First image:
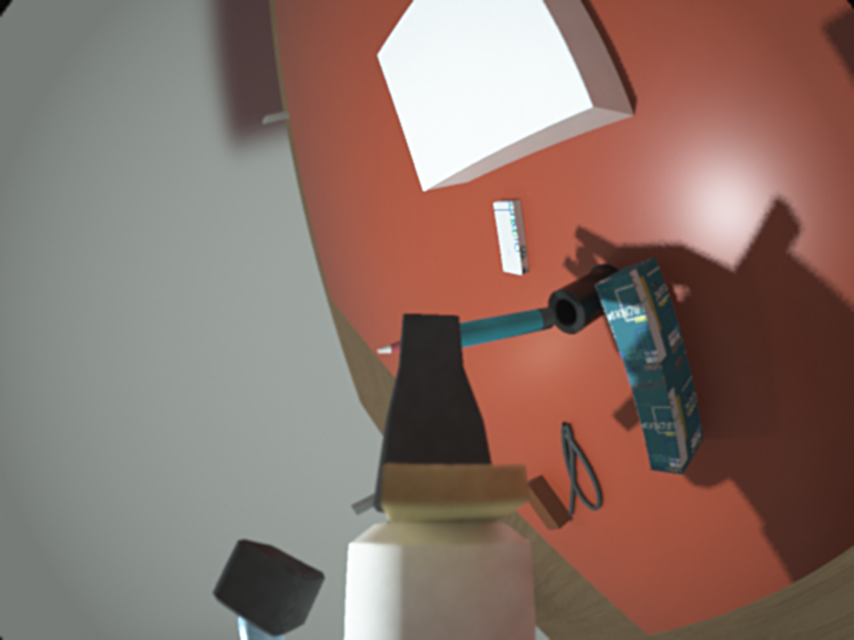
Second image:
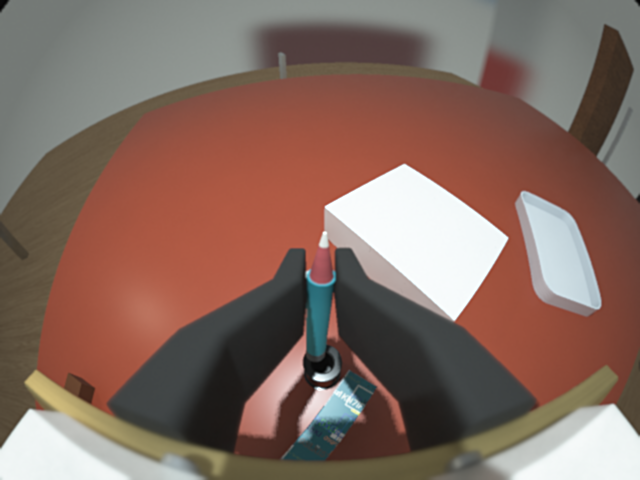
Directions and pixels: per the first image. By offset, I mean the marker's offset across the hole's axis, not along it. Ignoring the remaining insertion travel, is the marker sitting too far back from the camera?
Yes.

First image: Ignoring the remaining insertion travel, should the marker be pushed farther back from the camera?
No.

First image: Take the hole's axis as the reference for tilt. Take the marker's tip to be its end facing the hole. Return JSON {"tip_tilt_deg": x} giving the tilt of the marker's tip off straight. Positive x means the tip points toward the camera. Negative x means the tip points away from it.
{"tip_tilt_deg": 3}

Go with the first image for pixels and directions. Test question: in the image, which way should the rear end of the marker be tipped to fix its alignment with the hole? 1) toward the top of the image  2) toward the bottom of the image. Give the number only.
2

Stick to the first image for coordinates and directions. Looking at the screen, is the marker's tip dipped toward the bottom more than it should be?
Yes
